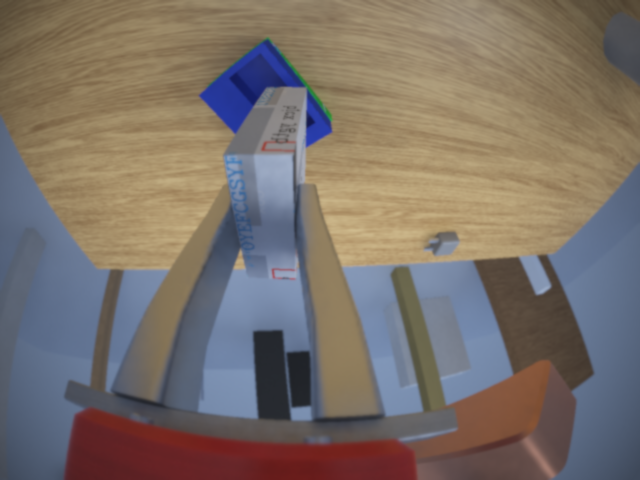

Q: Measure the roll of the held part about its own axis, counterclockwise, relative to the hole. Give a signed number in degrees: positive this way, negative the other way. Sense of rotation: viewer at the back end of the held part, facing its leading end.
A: -36
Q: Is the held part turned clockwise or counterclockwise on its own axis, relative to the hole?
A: clockwise
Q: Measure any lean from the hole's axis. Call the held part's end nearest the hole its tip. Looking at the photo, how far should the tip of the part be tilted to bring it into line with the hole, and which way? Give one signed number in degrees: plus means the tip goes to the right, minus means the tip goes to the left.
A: -2°
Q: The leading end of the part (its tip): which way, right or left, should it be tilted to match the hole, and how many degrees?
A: Left, 2°
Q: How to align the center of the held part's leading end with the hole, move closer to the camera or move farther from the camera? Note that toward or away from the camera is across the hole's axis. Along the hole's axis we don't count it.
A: closer
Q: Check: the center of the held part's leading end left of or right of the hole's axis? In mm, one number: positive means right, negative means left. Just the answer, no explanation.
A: 15.3
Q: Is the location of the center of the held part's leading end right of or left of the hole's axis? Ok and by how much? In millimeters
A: 15.3 mm right
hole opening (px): (273, 99)
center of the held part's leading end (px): (287, 134)
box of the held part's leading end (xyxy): [267, 87, 306, 177]
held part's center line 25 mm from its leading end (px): (282, 153)
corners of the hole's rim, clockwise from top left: (228, 78), (260, 53), (315, 122), (284, 142)
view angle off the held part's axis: 24°
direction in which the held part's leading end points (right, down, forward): [0.01, -0.70, 0.71]
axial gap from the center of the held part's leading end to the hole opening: 47.8 mm
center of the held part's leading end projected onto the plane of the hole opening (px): (292, 108)
